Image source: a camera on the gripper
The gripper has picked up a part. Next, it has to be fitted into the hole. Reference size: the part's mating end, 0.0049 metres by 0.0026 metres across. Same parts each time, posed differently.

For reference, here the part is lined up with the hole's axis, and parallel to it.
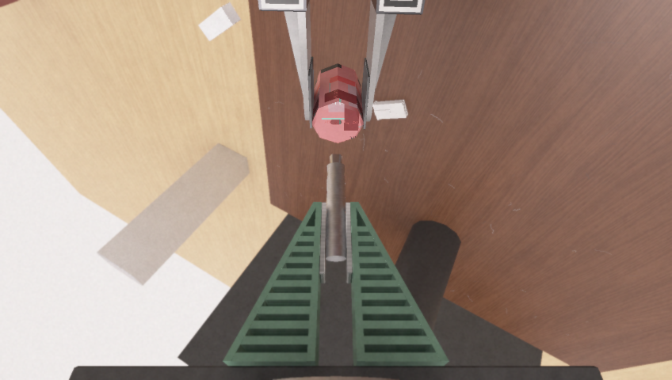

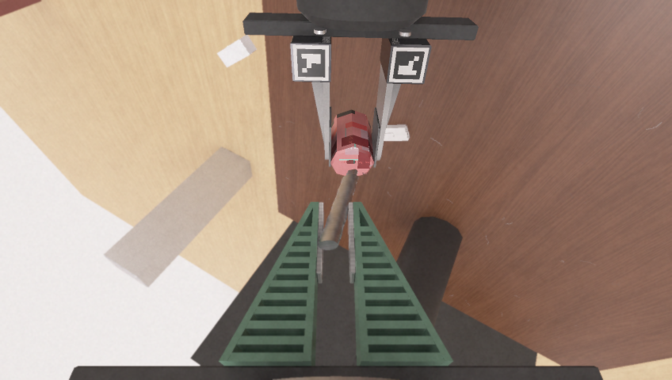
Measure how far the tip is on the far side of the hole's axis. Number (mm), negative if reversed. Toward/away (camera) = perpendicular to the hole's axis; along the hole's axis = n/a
-24.5

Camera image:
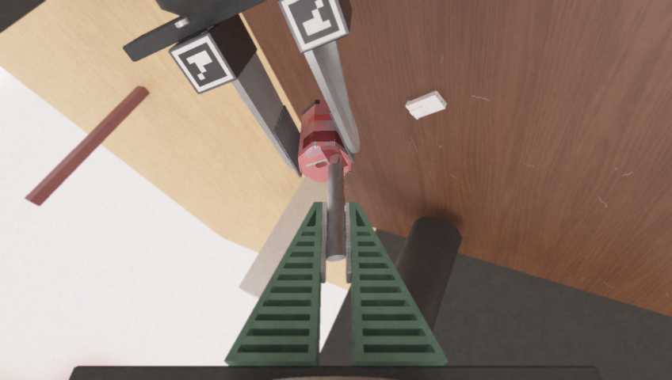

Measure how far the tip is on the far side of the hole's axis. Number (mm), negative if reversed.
-5.3

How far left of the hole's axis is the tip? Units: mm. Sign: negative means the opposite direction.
-6.0

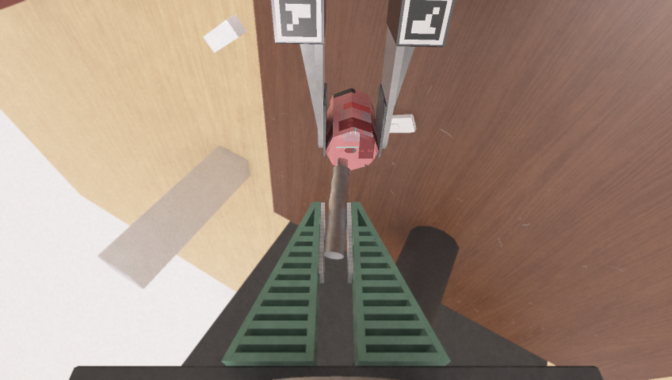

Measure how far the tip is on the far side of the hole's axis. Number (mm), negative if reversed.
-3.0

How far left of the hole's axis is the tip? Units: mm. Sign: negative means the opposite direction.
3.5

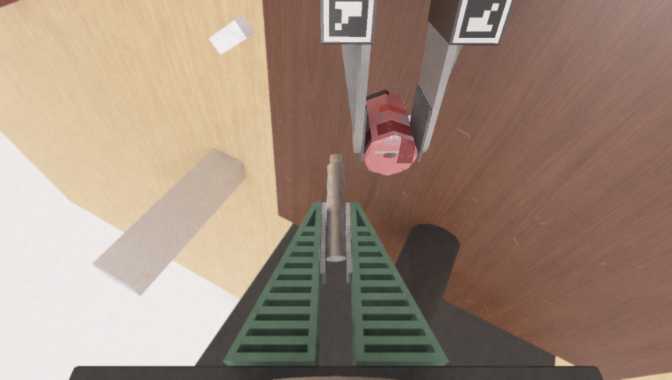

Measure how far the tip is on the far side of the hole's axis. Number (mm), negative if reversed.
-5.1

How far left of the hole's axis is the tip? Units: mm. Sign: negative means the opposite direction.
22.4

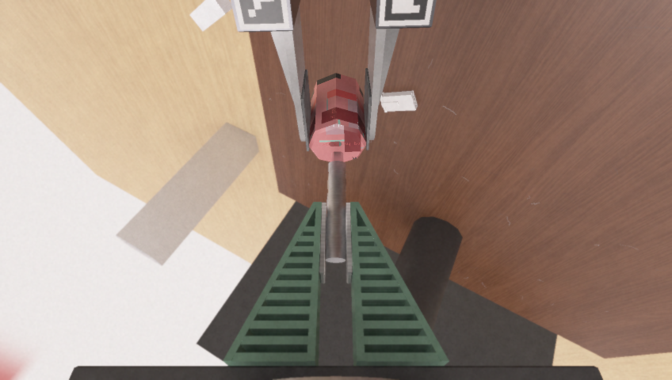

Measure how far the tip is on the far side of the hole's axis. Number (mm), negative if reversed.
2.8

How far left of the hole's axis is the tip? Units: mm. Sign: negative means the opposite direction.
-0.9
